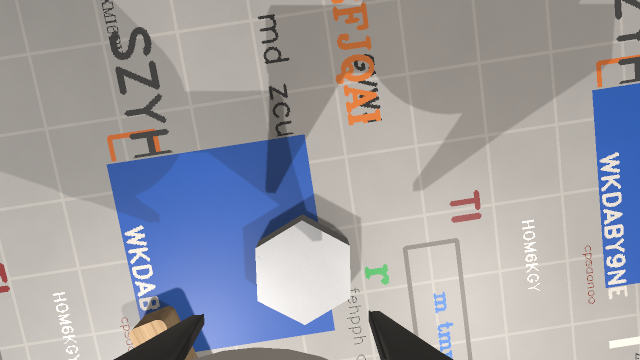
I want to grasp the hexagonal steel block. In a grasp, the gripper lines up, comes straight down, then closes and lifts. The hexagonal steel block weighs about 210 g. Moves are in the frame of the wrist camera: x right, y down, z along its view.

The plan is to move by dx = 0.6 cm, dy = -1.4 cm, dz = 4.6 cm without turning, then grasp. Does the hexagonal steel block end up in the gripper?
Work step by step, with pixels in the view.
Open fingertips: (242, 259) and (368, 257)
Their height above the table: 0.9 cm
Way in: clear.
The fingers overlap it by 0.6 cm from their tips.
Width at the pads: 4.5 cm
Once gripped, the pads press on it head-on.
Weight: about 210 g
Center of mass: (303, 268), 0.6 cm horizontally from the middle of where it's gripped
The pads can hold that.
Answer: Yes

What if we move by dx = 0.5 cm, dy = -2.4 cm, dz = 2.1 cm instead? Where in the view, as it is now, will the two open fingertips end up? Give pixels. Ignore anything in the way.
(230, 246) and (374, 244)
